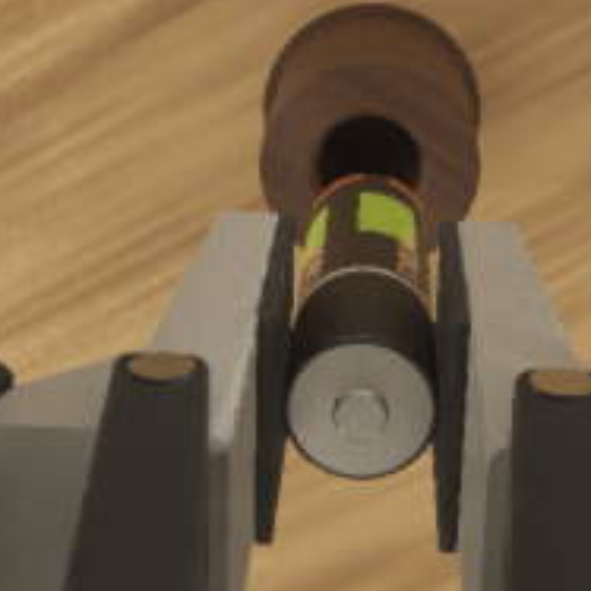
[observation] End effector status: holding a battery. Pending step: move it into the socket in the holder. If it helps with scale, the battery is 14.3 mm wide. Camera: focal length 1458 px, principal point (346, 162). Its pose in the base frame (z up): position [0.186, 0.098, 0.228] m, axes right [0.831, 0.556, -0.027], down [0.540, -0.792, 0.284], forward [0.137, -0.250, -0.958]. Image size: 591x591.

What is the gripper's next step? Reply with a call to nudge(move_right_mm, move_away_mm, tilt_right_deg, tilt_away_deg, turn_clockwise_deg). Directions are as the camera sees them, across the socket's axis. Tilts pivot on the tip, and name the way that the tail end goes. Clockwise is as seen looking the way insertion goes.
nudge(-0.1, 0.0, 0, 0, 0)
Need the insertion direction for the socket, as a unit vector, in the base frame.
[0.00, 0.00, -1.00]
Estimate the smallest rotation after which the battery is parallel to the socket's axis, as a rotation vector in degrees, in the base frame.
[0, 0, 0]
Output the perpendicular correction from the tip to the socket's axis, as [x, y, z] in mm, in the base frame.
[0.0, -0.1, 0.0]
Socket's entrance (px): (369, 168)
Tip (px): (367, 229)
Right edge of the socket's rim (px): (422, 170)
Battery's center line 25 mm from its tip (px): (364, 305)
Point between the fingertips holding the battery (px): (364, 319)
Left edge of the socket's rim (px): (316, 166)
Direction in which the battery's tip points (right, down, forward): [0.03, -0.28, 0.96]
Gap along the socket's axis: 25.8 mm
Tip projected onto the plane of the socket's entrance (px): (370, 168)
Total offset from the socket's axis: 0.1 mm
